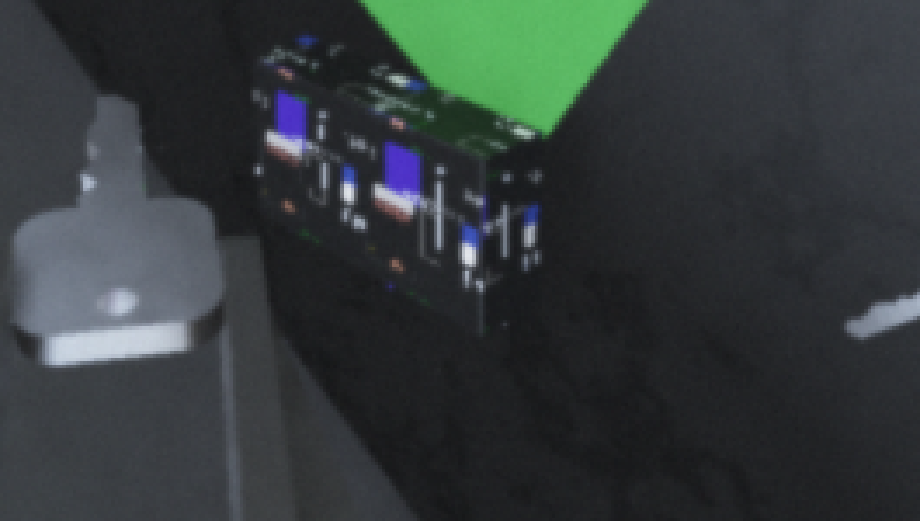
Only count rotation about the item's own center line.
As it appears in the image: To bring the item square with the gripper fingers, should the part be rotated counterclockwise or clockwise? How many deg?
6° clockwise
